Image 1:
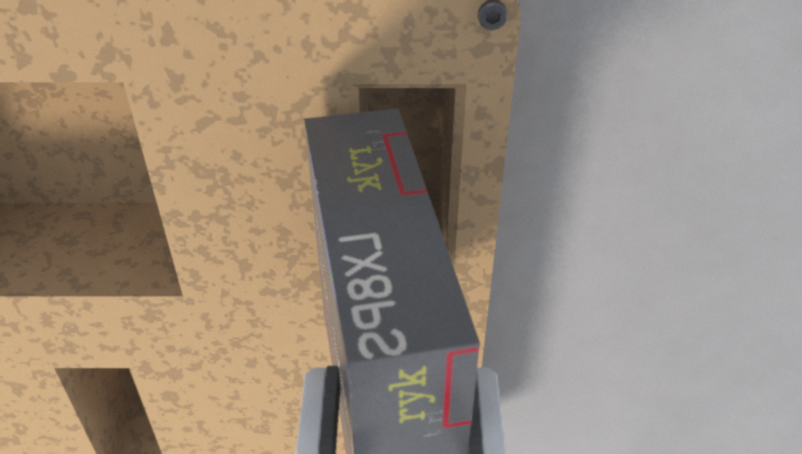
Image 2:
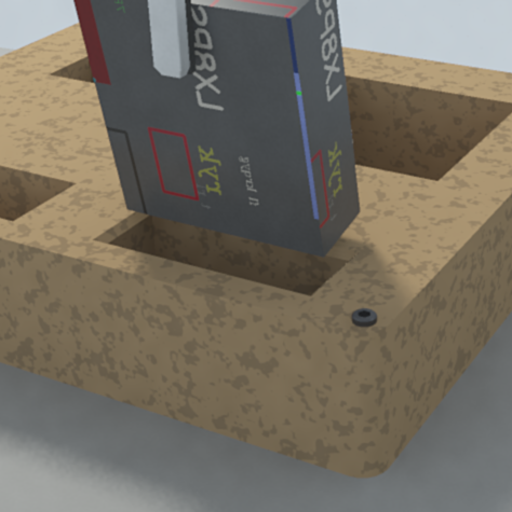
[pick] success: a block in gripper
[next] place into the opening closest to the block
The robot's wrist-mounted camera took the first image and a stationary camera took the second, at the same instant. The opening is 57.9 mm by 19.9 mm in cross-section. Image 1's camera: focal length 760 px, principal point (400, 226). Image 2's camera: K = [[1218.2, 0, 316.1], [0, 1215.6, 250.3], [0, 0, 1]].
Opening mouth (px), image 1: (406, 202)
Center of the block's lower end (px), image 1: (356, 219)
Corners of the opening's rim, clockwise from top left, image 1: (358, 92), (456, 92), (445, 289), (366, 289)
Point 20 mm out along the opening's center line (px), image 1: (406, 263)
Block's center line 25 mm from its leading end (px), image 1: (375, 299)
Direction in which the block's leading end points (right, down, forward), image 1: [-0.19, -0.65, 0.73]
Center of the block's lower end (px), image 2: (241, 211)
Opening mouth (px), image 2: (224, 245)
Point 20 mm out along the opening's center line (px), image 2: (219, 170)
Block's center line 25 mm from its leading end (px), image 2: (225, 126)
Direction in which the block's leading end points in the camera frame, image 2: [0.11, 0.79, 0.61]
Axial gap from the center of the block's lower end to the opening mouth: 4 mm
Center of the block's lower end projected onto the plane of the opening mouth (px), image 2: (242, 225)
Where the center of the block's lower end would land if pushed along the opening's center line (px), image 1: (357, 208)
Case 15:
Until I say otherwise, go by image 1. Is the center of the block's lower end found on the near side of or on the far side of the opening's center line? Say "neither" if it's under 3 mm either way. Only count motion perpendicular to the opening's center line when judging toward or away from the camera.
neither
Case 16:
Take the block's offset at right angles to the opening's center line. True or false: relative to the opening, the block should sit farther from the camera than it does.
False
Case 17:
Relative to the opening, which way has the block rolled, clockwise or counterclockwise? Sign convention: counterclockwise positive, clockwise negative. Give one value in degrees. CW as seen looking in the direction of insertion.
0.0
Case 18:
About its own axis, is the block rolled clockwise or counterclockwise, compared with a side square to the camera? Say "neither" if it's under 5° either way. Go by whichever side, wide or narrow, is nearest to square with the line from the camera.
Clockwise
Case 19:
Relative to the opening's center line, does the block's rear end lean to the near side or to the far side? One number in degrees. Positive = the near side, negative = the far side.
0.5
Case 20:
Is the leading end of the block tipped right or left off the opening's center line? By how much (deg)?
11.0° left
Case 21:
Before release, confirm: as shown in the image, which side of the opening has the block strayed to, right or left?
Left
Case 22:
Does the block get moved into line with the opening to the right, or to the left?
right
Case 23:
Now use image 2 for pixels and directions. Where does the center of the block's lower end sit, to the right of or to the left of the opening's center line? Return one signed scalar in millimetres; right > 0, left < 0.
5
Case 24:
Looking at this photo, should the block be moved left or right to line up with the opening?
It should be moved left.
